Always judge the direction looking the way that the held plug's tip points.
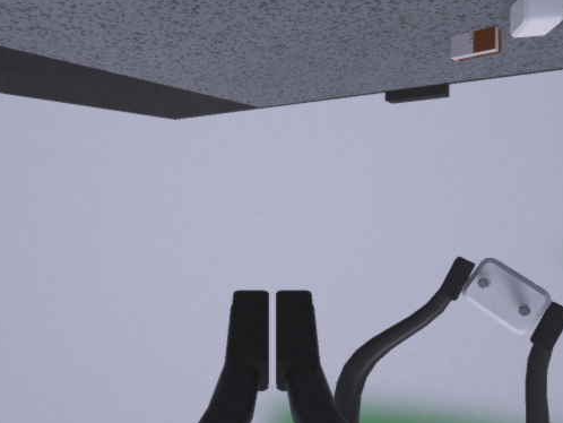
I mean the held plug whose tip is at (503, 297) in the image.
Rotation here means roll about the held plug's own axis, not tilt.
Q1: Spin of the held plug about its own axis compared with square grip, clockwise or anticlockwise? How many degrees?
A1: Anticlockwise, 8°

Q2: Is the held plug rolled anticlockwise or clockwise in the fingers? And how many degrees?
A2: Anticlockwise, 8°

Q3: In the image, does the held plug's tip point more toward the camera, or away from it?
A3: Toward
